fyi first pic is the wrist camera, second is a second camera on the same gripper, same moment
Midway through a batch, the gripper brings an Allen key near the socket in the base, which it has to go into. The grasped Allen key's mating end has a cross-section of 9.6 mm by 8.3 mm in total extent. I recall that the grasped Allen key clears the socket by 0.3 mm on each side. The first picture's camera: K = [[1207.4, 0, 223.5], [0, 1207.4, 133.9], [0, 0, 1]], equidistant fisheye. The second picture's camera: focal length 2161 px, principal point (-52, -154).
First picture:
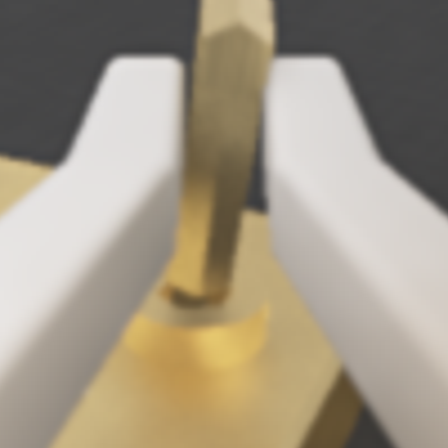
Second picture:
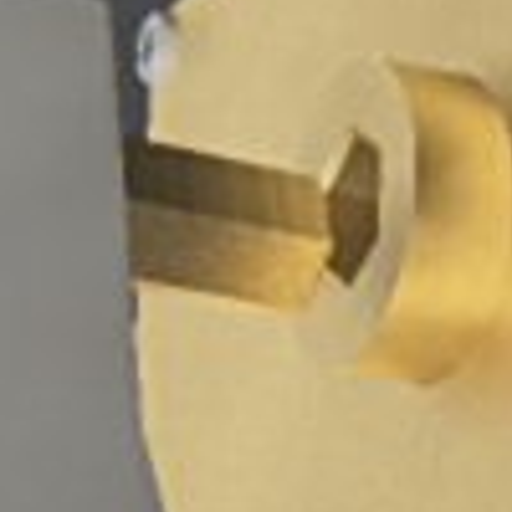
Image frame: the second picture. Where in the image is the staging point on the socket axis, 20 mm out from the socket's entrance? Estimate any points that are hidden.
(49, 156)
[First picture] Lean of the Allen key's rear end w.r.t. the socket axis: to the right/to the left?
Right
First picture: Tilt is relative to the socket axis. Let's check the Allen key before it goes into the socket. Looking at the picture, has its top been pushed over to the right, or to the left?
Right
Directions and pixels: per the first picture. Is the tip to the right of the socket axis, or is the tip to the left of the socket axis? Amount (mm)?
Right, 0.4 mm
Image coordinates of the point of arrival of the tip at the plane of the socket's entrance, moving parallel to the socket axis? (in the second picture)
(356, 259)
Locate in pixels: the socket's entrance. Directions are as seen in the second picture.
(345, 210)
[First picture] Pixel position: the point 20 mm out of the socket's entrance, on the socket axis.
(198, 153)
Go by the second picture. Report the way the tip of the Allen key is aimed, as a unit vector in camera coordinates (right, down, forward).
[0.93, 0.24, 0.28]
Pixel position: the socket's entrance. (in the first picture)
(194, 287)
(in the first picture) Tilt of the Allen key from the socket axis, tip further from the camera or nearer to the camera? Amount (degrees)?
Further, 2°
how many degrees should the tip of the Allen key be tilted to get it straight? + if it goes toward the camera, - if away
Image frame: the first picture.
+2°
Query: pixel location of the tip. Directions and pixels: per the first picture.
(198, 278)
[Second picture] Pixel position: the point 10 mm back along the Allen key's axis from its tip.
(155, 217)
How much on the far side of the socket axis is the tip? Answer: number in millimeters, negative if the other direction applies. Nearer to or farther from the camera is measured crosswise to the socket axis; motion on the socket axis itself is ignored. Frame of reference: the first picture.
-4.0
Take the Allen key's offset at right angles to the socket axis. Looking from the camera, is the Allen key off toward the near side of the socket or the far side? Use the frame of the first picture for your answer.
Near side
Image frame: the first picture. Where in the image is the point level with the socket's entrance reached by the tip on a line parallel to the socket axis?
(197, 303)
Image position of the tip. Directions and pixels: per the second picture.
(299, 249)
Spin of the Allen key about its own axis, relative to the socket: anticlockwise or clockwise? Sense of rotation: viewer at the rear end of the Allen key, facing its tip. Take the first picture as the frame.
Anticlockwise
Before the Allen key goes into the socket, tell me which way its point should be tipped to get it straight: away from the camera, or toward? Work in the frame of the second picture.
Toward
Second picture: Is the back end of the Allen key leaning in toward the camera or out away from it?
toward
